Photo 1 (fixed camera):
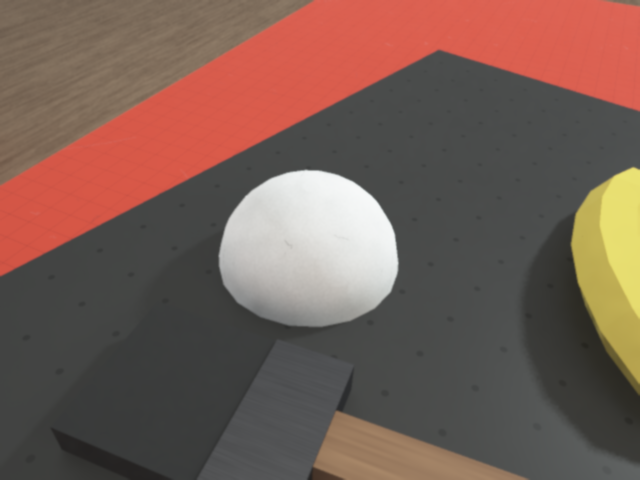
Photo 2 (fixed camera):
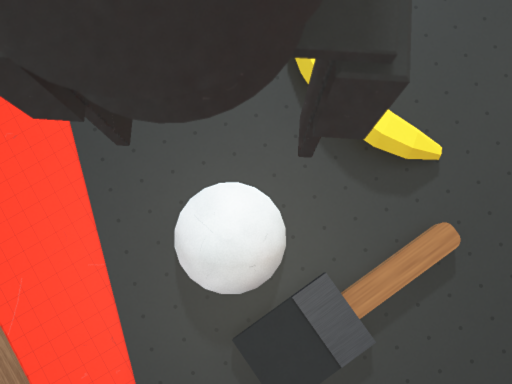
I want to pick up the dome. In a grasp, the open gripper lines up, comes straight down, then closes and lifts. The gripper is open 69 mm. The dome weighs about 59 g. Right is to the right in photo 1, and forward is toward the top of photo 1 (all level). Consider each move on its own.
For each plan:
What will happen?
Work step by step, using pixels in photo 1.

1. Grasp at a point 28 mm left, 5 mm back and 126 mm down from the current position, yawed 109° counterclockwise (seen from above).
Open fingertips: (253, 260) and (364, 187)
Their height above the table: 10 mm
Way in: a finger hits the dome at (260, 234).
Answer: A finger hits the dome on the way in.

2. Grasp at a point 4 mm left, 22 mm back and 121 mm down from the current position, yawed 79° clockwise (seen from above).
Open fingertips: (309, 276) and (433, 205)
Their height above the table: 15 mm
Way in: a finger hits the dome at (293, 237).
Answer: A finger hits the dome on the way in.
